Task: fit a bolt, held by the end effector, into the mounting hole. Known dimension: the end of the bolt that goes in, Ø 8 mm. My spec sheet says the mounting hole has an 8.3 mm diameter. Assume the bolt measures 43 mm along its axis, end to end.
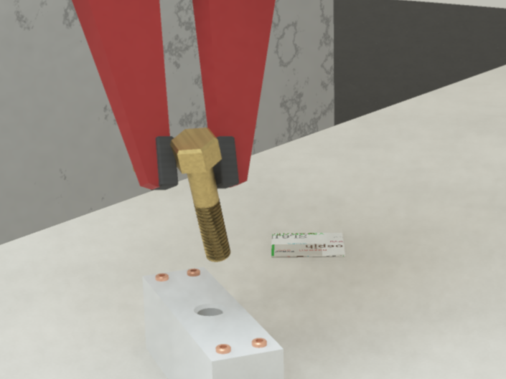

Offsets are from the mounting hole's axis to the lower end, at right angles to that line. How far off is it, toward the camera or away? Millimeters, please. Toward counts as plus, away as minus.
+13.4 mm
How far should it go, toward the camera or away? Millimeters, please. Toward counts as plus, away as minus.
-13.4 mm
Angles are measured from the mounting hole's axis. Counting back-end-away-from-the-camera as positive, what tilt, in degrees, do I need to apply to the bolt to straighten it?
18 degrees
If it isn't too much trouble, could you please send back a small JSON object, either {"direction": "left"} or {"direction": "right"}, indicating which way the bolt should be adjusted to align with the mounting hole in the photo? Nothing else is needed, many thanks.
{"direction": "left"}
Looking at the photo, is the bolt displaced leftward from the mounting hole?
No
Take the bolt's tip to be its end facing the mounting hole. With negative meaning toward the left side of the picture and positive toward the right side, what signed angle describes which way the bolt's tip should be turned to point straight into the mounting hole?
-8°
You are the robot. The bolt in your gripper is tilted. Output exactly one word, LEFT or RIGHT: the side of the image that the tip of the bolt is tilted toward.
RIGHT
